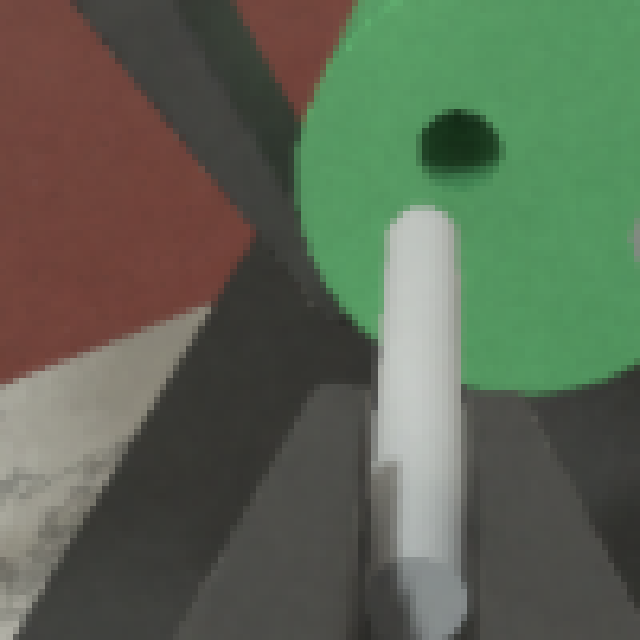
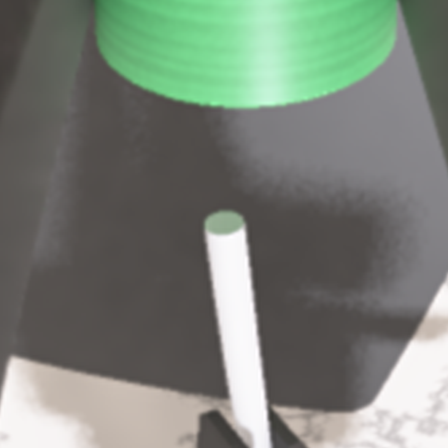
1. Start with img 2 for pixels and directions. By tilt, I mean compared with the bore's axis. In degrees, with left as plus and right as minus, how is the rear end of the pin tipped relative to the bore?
-3°
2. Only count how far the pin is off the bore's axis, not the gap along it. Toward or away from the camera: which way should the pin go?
Away from the camera
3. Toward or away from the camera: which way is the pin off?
Toward the camera
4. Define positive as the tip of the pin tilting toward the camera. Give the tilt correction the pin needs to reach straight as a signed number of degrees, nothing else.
-2
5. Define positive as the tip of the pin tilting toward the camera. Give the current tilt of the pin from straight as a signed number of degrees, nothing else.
2
